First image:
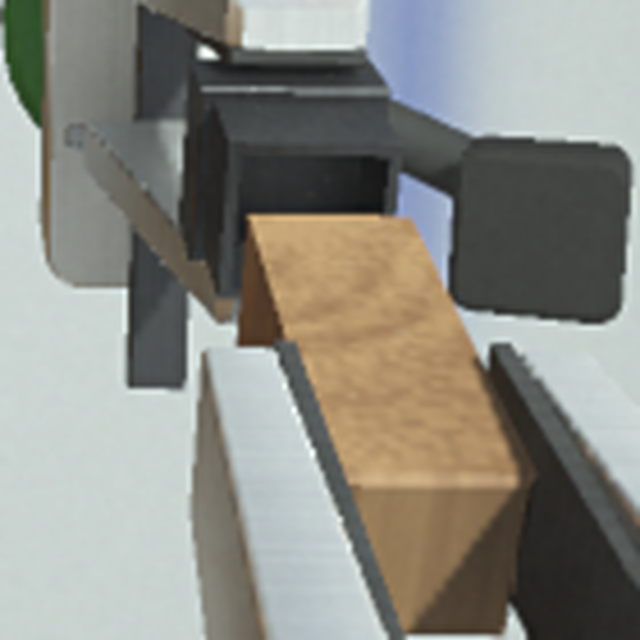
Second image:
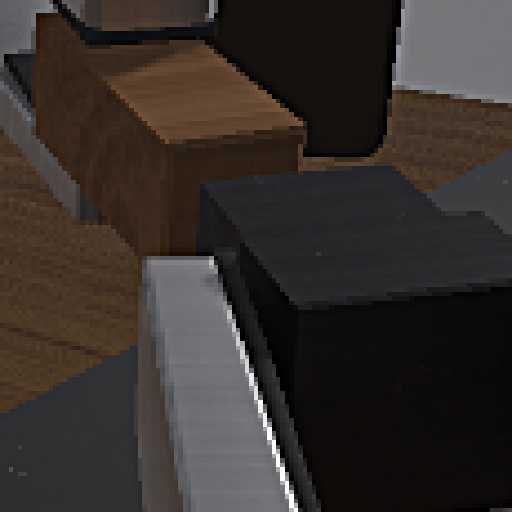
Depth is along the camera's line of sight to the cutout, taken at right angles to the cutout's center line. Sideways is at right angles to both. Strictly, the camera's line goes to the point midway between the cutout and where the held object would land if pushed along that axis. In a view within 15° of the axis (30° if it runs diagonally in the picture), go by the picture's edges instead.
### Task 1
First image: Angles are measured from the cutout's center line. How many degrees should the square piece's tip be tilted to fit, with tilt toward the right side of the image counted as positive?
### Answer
-2°
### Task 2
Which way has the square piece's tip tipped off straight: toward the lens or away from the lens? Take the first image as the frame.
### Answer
Toward the lens, by 5°.
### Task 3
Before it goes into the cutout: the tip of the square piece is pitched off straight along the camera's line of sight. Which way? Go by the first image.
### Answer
Toward the lens
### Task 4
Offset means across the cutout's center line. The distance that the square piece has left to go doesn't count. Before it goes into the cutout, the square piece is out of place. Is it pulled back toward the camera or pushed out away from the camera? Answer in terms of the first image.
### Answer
Pulled back
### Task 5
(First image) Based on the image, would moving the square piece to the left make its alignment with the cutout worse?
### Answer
Yes
